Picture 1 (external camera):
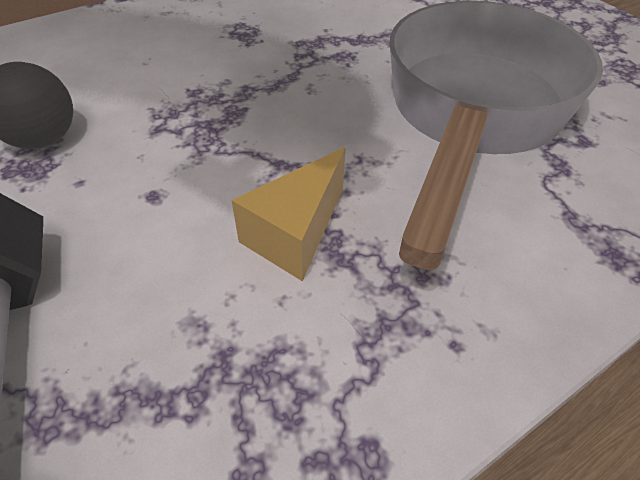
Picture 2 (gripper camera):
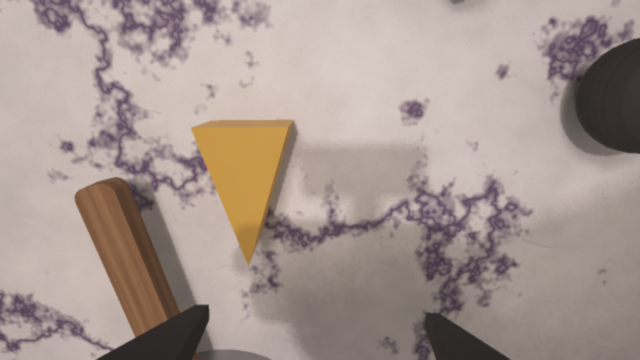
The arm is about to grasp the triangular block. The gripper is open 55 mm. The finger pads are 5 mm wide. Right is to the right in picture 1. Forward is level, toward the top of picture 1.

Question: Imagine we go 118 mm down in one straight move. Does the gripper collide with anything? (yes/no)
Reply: yes
